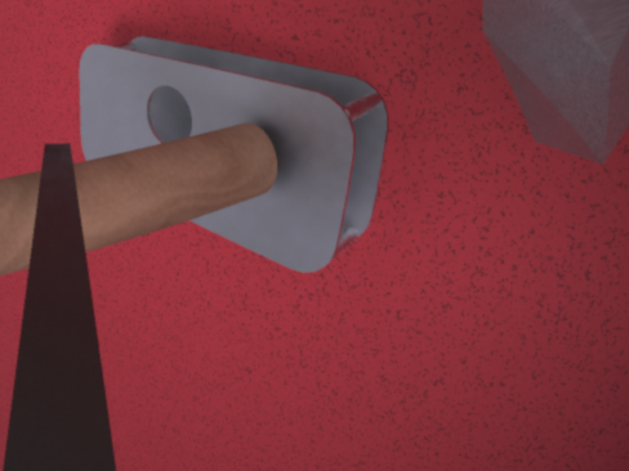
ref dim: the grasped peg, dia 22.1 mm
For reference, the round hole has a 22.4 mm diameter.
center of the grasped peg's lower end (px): (250, 159)
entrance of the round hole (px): (168, 117)
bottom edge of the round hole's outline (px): (179, 147)
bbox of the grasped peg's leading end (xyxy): [227, 123, 277, 195]
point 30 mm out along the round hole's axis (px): (101, 136)
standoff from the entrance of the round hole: 0.0047 m
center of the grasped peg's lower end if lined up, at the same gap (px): (159, 119)
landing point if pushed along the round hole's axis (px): (259, 155)
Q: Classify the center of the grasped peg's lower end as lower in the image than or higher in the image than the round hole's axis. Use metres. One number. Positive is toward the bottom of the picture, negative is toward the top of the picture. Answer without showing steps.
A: 0.0220
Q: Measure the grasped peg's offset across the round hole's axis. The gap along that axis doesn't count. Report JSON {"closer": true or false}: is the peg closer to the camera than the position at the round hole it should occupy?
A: {"closer": true}
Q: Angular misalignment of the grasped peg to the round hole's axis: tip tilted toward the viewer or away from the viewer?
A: toward
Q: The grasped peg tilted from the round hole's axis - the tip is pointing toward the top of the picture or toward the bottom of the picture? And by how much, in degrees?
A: down, 5 deg
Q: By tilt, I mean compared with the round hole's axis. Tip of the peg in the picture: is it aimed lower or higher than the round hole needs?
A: lower
